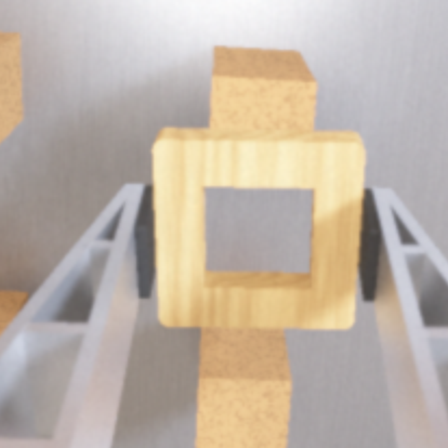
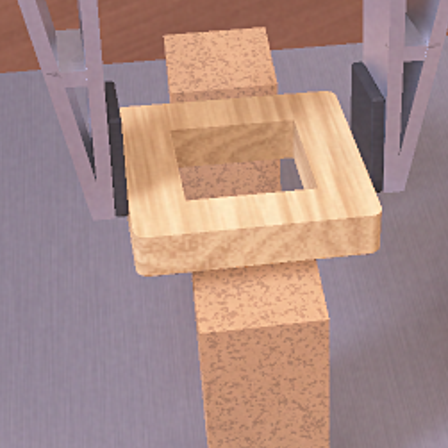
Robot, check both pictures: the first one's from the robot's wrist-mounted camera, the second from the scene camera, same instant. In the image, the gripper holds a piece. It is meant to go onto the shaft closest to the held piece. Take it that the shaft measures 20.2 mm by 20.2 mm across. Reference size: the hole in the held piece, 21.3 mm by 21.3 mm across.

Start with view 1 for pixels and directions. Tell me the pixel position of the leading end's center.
[258, 223]
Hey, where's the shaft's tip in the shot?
[261, 131]
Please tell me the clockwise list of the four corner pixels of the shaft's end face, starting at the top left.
[212, 76], [317, 82], [308, 183], [207, 178]
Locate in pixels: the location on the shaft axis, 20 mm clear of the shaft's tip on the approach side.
[266, 156]
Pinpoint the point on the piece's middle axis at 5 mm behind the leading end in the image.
[258, 233]
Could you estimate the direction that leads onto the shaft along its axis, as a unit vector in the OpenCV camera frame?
[-0.05, -0.37, 0.93]
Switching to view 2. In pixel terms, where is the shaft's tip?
[257, 282]
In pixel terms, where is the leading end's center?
[242, 197]
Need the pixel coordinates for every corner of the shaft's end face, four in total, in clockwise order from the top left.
[189, 248], [310, 236], [329, 319], [199, 333]
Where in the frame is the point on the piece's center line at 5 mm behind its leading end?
[242, 172]
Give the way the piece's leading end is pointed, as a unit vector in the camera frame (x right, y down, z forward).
[-0.03, 0.80, 0.60]
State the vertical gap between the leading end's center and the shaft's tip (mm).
3 mm
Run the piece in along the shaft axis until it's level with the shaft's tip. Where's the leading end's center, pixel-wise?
[243, 212]
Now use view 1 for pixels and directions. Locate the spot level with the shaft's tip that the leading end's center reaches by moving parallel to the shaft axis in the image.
[257, 218]
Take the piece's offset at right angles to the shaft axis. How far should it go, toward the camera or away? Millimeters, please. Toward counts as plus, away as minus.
+18 mm
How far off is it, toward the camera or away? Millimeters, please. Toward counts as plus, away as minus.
-18 mm
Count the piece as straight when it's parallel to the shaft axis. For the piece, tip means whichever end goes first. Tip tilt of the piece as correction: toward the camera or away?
As correction, the tip should be tilted 4° away from the camera.
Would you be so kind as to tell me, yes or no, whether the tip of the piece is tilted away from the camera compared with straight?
No
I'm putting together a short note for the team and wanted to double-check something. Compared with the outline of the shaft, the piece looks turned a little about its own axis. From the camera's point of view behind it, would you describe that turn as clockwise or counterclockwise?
Counterclockwise
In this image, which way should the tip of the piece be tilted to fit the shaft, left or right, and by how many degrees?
Left, 3 degrees
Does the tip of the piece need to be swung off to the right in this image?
No.
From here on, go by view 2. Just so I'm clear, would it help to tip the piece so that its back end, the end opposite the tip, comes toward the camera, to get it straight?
Yes
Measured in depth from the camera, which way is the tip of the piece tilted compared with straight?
Toward the camera
